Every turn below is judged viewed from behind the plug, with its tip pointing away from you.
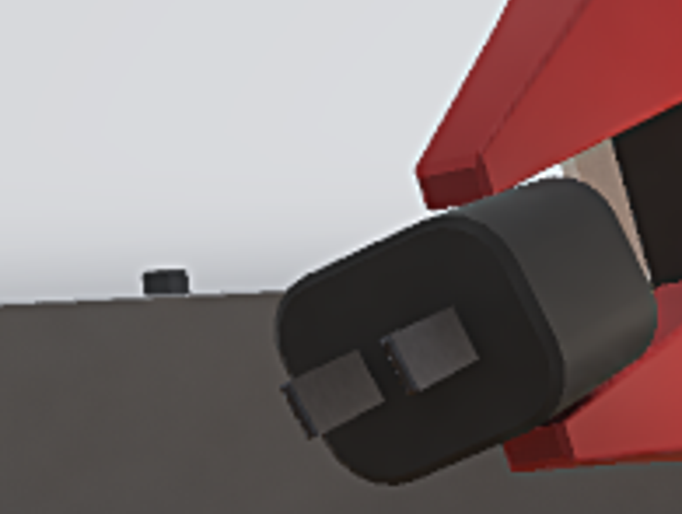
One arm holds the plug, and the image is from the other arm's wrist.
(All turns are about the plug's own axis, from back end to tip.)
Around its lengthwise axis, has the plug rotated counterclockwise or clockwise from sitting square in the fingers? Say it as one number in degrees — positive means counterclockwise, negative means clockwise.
-12.2
